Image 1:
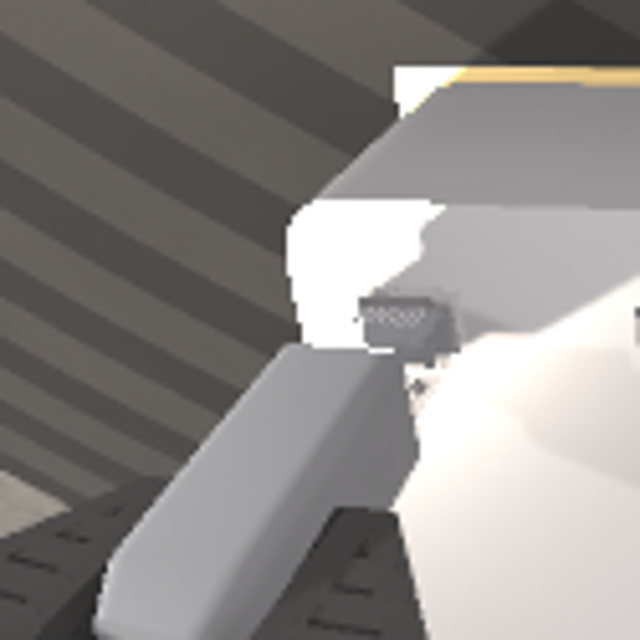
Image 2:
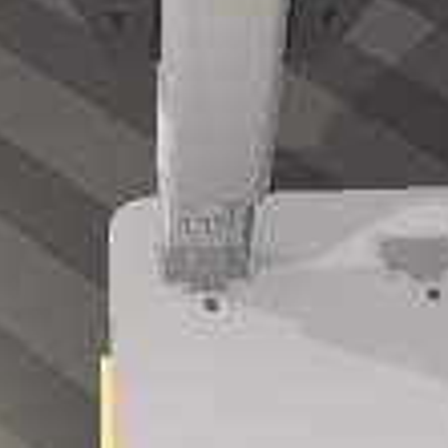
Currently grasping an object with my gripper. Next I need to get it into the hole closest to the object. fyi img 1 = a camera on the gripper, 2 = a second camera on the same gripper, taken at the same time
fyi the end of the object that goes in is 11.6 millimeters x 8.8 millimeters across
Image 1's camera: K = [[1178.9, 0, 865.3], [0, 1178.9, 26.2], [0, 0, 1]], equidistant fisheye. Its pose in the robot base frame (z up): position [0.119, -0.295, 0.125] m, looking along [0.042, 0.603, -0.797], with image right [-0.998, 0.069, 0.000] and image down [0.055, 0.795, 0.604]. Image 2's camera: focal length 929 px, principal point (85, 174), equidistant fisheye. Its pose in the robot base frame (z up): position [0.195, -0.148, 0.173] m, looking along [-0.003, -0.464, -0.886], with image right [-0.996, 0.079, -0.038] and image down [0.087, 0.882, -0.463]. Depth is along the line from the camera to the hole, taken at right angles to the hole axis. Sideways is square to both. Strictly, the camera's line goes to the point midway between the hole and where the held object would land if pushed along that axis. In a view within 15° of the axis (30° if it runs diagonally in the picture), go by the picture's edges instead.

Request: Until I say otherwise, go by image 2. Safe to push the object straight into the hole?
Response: Yes. It's lined up and straight, so guide it straight in.
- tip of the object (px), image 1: (400, 332)
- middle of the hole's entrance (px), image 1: (407, 323)
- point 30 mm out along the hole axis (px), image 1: (301, 475)
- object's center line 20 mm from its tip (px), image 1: (333, 430)
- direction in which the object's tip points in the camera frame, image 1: [0.00, -0.26, 0.97]
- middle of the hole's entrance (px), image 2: (205, 262)
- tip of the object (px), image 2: (205, 252)
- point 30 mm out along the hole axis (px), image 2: (215, 94)
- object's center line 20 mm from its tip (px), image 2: (213, 143)
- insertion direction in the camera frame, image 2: [0.04, 0.76, 0.64]
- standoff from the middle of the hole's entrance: 2.1 mm
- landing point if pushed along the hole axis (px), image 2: (205, 262)
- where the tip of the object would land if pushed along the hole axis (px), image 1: (407, 323)
